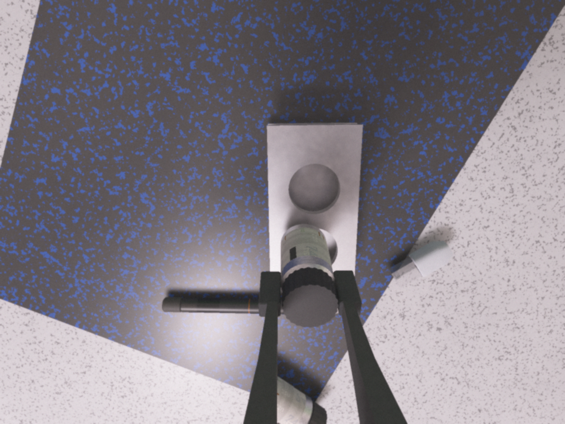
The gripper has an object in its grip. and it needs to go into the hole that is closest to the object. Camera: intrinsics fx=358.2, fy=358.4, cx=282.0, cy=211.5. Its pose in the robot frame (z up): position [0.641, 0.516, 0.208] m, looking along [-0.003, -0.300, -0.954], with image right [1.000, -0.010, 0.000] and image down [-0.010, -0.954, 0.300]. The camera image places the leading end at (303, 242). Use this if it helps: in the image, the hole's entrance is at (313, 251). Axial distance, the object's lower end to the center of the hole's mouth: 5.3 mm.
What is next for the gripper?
Swing the object's back end 10° toward the camera, pivoting on its leading end. Shift the object 0.47 cm right and 0.88 cm away from the camera. Then guide it straight in.
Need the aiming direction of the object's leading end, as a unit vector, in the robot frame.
[-0.01, 0.17, -0.98]
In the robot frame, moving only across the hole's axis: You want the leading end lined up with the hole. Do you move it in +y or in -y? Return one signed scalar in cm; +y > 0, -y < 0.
-0.79
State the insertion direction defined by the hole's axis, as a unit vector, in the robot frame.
[0.00, 0.00, -1.00]
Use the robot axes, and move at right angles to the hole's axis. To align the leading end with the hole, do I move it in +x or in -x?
+x
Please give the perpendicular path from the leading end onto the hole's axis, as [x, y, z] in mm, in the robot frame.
[6.2, -7.9, 0.0]
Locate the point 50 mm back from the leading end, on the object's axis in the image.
(310, 305)
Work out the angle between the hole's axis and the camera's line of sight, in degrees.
24°
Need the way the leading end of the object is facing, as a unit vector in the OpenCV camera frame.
[-0.01, -0.46, 0.89]
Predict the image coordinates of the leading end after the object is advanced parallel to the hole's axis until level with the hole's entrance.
(302, 238)
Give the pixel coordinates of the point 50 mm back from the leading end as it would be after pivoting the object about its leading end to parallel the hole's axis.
(309, 287)
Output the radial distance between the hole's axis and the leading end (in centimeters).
1.00 cm
